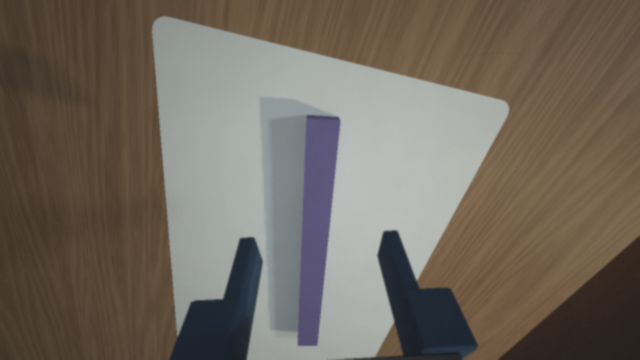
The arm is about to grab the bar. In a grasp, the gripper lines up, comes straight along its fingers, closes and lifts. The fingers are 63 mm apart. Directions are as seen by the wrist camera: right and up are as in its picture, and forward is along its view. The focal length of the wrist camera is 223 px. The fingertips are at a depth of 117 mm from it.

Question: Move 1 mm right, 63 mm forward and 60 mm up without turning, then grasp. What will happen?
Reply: It's held firmly, and lifts cleanly.

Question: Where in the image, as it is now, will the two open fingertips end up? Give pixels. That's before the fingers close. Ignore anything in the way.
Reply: (282, 150) and (360, 147)

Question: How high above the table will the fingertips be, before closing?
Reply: 7 mm
